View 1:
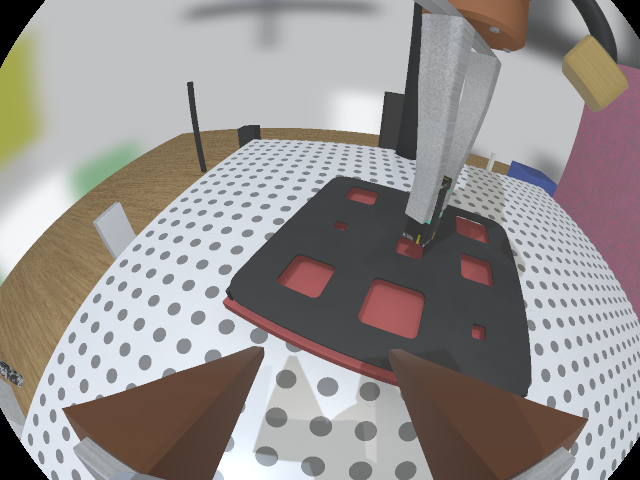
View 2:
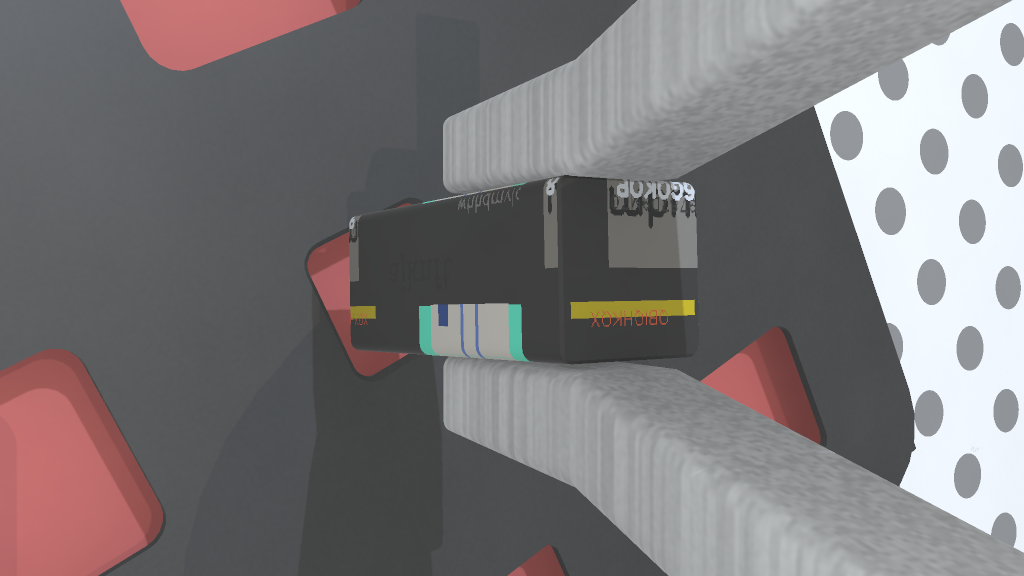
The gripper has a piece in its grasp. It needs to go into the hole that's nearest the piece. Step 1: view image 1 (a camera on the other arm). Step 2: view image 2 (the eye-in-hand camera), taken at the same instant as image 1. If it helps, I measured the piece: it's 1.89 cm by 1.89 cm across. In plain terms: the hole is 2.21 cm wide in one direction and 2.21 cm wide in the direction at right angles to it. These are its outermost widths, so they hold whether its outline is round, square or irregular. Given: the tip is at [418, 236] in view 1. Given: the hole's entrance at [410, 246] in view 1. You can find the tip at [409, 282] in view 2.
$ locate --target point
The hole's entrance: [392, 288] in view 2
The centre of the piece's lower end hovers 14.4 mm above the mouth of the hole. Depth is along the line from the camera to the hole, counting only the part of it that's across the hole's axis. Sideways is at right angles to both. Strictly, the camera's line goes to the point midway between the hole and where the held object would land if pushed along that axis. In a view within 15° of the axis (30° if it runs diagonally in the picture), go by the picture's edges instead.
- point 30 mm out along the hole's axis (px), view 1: [420, 216]
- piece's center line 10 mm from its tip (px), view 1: [422, 225]
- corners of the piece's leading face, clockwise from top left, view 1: [402, 234], [415, 225], [434, 237], [422, 247]
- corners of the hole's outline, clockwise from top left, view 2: [302, 255], [420, 196], [473, 318], [364, 383]
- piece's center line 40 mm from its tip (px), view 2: [579, 272]
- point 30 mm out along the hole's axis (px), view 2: [489, 287]
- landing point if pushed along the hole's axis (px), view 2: [367, 283]
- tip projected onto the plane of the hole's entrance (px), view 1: [413, 250]

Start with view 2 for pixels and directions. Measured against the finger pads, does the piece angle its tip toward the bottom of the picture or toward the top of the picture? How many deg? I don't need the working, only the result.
down, 2 degrees

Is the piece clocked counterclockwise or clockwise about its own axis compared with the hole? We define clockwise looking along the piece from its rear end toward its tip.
clockwise

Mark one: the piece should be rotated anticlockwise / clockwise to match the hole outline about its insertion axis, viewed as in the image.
anticlockwise

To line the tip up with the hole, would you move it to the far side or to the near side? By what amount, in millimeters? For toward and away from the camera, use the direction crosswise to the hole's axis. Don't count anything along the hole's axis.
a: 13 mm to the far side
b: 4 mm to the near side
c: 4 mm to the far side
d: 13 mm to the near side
c

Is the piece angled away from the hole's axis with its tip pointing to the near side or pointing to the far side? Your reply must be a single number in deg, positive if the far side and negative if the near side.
-2

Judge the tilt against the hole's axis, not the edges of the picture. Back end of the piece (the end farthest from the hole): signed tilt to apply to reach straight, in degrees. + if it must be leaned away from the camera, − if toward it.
-2°
